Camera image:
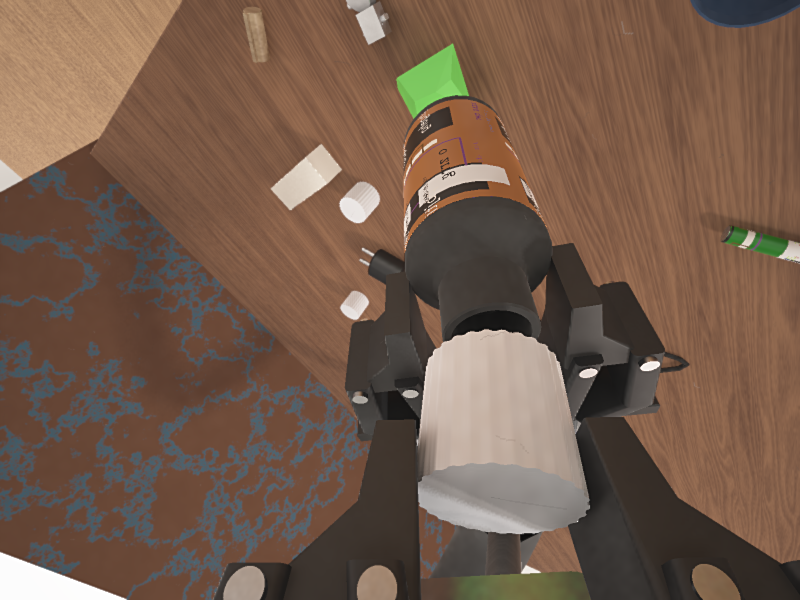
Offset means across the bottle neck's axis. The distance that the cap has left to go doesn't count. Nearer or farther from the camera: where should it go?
farther
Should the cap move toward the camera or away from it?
away
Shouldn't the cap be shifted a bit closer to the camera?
No
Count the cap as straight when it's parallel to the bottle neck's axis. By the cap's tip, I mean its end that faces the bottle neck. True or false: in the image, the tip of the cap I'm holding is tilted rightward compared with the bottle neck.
True
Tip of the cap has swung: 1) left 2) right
2
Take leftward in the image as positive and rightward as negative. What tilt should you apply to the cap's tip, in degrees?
5.9°
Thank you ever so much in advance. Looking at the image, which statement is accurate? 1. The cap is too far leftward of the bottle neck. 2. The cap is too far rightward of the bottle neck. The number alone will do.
1
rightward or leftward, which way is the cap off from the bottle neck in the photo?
leftward
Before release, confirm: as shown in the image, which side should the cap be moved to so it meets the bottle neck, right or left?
Right
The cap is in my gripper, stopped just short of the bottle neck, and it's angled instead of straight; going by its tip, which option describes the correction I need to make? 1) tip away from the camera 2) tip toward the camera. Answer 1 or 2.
2
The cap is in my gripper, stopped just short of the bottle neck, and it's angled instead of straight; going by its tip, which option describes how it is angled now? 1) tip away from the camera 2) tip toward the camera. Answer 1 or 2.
1
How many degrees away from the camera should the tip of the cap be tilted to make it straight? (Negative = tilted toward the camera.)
-7.3°
